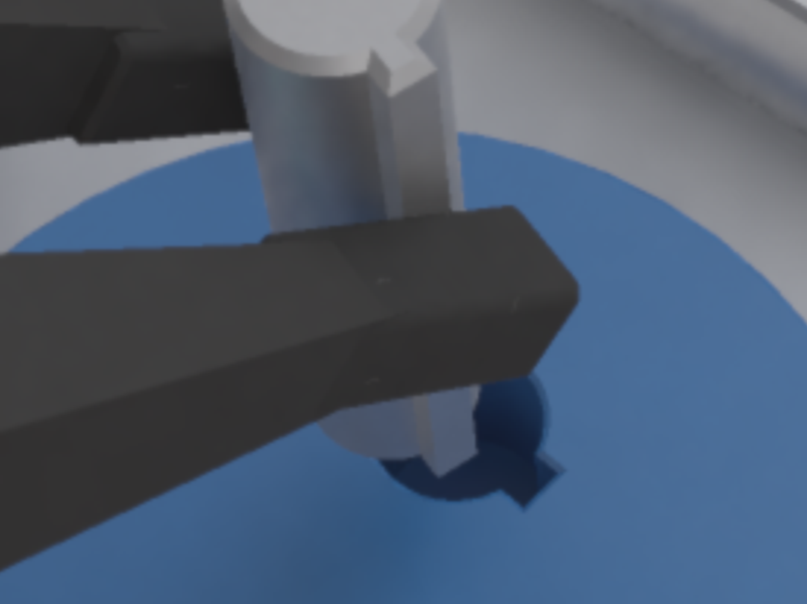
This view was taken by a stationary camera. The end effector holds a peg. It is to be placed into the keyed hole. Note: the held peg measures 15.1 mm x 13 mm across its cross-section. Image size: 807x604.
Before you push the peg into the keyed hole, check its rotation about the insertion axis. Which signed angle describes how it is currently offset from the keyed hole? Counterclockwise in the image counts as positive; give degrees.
-13°
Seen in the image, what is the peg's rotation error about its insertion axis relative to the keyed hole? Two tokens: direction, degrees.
clockwise 13
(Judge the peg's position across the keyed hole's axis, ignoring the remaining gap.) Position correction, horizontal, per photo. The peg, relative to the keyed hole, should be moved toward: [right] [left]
Right
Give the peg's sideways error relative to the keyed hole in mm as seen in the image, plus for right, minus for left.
-4.4 mm
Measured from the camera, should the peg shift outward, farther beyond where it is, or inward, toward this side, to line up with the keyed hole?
Outward
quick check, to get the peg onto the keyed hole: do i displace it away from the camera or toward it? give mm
away from the camera, 1.7 mm
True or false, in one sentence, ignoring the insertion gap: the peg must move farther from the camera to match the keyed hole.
True, it must move farther from the camera.
